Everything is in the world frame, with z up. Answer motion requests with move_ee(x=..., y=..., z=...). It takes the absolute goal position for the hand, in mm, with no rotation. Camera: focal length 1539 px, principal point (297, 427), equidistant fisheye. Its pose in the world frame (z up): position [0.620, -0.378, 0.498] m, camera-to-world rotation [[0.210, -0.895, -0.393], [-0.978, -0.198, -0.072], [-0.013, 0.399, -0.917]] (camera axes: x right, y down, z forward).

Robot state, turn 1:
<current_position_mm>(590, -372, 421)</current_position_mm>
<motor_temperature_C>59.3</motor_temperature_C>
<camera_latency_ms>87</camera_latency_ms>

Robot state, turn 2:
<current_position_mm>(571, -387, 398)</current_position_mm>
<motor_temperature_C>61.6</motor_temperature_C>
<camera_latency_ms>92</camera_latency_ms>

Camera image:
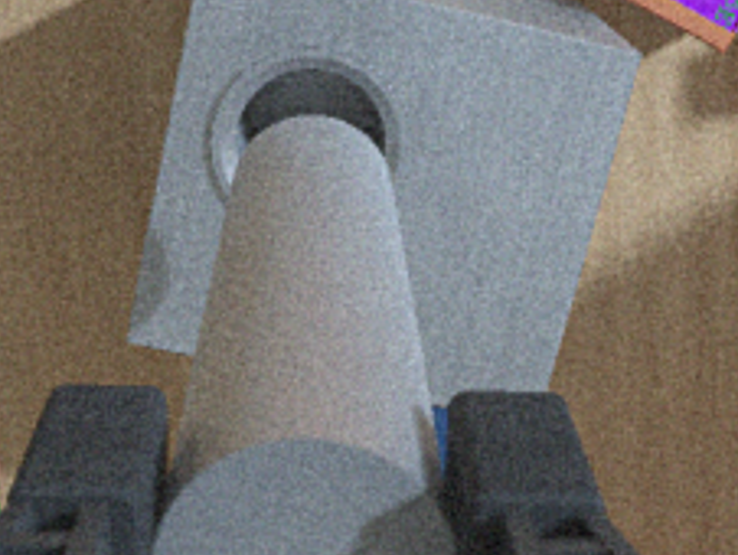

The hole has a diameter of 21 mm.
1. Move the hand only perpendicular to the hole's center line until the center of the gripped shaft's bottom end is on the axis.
move_ee(x=571, y=-387, z=398)

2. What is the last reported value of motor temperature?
61.6 C
